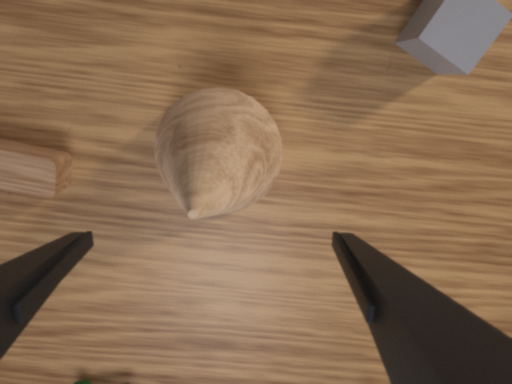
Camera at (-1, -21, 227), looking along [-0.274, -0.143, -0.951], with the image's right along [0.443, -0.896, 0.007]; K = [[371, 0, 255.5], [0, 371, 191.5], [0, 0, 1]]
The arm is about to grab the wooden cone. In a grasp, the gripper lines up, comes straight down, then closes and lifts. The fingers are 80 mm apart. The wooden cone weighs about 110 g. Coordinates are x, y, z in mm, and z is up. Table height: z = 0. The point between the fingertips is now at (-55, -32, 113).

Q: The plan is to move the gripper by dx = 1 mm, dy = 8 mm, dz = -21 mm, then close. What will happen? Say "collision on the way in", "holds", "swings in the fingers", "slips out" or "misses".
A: holds

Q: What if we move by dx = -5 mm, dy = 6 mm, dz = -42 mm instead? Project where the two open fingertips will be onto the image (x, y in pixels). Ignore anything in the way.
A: (114, 202) and (294, 202)

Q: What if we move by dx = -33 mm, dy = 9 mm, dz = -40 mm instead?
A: (88, 251) and (262, 251)

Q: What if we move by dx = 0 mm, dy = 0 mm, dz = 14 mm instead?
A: (73, 258) and (341, 258)

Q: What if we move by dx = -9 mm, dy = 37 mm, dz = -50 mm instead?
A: (54, 173) and (229, 173)

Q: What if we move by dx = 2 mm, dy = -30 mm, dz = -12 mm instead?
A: (185, 250) and (397, 251)

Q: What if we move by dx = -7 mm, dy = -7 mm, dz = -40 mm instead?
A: (139, 217) and (319, 218)

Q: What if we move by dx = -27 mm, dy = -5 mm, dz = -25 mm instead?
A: (108, 268) and (298, 268)

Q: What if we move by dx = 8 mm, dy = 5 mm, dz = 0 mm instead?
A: (85, 211) and (329, 211)
